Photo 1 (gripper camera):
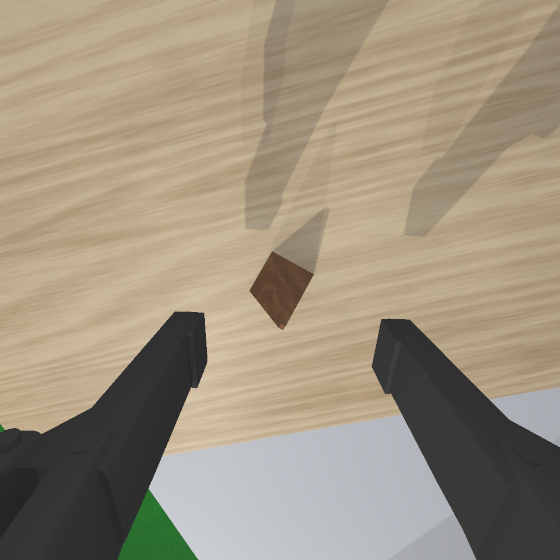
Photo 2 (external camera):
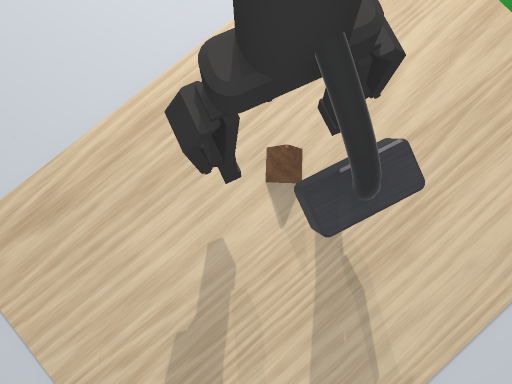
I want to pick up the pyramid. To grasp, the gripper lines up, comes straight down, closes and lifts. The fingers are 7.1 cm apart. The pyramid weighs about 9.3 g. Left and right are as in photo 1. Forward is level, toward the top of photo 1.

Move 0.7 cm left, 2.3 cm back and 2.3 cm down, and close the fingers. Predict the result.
The fingers miss it, and close on air.

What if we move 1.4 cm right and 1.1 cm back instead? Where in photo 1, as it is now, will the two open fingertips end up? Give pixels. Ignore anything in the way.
(242, 359) and (405, 364)

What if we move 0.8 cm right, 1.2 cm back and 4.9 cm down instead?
(242, 309) and (359, 313)

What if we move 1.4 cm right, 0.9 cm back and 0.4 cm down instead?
(243, 349) and (401, 354)
